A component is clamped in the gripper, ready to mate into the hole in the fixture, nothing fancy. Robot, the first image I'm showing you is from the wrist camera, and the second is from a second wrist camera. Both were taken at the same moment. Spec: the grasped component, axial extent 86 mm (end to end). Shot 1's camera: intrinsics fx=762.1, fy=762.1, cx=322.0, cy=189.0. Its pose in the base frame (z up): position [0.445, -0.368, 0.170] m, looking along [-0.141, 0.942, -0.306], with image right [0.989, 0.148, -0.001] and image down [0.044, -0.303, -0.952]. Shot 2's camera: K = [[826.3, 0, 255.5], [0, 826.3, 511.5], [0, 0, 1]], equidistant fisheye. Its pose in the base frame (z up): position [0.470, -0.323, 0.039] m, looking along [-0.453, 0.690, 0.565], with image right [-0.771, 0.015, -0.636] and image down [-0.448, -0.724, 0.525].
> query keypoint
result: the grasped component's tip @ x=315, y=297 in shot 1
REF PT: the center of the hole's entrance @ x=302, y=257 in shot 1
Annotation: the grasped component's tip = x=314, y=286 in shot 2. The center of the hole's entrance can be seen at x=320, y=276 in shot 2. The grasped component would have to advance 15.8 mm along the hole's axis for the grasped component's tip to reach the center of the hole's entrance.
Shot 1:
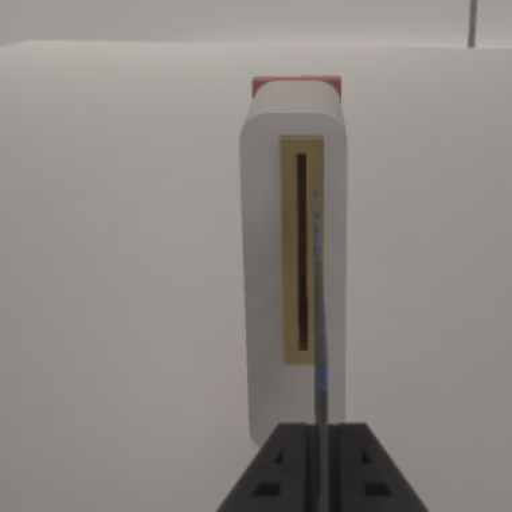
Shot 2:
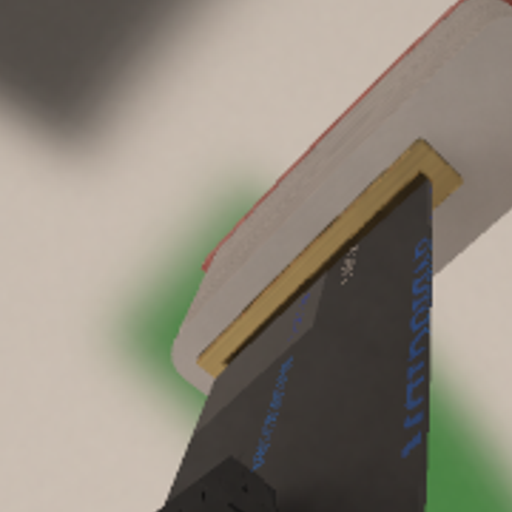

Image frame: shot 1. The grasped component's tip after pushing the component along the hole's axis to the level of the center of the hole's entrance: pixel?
x=315, y=271
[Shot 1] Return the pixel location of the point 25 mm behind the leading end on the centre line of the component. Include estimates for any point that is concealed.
x=317, y=343
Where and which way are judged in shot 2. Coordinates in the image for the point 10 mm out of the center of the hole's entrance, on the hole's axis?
x=316, y=299
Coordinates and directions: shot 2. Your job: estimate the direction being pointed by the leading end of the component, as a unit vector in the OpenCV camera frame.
[0.18, -0.67, 0.72]
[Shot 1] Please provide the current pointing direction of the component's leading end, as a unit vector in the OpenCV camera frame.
[-0.02, -0.25, 0.97]
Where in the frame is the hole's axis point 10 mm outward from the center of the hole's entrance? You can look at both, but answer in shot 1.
x=301, y=273
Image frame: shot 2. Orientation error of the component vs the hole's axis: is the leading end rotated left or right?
right
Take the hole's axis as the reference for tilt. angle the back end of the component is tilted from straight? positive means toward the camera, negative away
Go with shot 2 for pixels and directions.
-2.5°
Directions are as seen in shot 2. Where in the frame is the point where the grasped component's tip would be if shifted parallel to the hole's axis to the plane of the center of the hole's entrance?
x=321, y=251
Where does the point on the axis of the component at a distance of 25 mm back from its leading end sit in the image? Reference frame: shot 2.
x=292, y=364
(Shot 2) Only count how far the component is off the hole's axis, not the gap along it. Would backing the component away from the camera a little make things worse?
No
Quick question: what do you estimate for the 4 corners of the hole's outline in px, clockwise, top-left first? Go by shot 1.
x=296, y=154, x=306, y=154, x=307, y=351, x=298, y=351
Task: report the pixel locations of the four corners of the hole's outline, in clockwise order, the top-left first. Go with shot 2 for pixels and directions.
x=223, y=363, x=421, y=172, x=430, y=181, x=232, y=370
